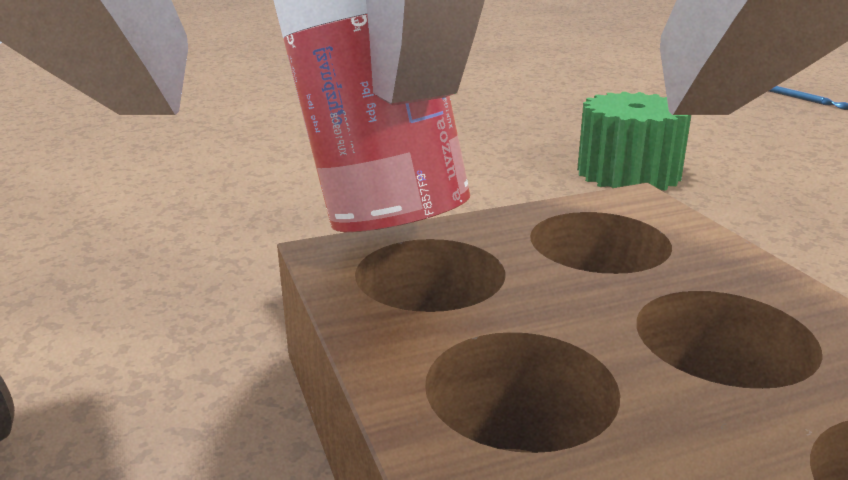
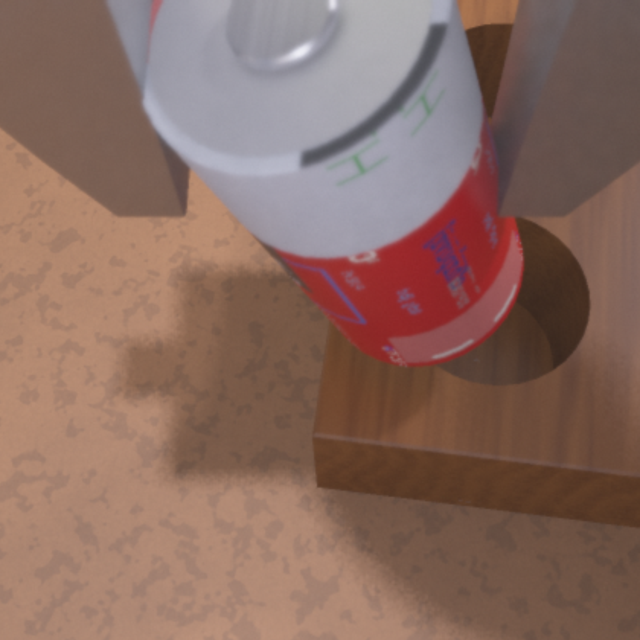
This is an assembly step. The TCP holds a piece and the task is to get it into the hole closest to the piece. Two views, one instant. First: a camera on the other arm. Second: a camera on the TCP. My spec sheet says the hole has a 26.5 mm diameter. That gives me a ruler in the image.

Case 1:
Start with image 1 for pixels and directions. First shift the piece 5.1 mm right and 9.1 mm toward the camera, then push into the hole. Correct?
Not yet. Tilt the piece's top 12 deg right and 13 deg toward the camera, pivoting on its leading end. Then make that move, and slide it straight in.
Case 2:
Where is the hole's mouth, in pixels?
(430, 272)
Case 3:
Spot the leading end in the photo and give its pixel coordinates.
(401, 212)
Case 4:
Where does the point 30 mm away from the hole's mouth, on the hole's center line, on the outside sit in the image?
(429, 106)
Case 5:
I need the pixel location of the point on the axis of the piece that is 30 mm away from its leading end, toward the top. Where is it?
(362, 46)
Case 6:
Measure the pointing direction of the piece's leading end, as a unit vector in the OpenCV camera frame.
[0.21, 0.95, 0.22]
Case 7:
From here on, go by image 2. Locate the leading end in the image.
(421, 270)
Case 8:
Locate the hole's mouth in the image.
(493, 295)
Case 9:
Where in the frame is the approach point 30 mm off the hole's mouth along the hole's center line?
(537, 166)
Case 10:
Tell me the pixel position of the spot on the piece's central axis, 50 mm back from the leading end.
(284, 21)
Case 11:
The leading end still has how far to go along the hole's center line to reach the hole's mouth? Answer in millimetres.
7.6 mm
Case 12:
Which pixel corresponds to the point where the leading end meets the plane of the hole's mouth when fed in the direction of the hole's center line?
(416, 297)
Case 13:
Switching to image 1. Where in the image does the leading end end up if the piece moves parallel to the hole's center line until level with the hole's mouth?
(401, 249)
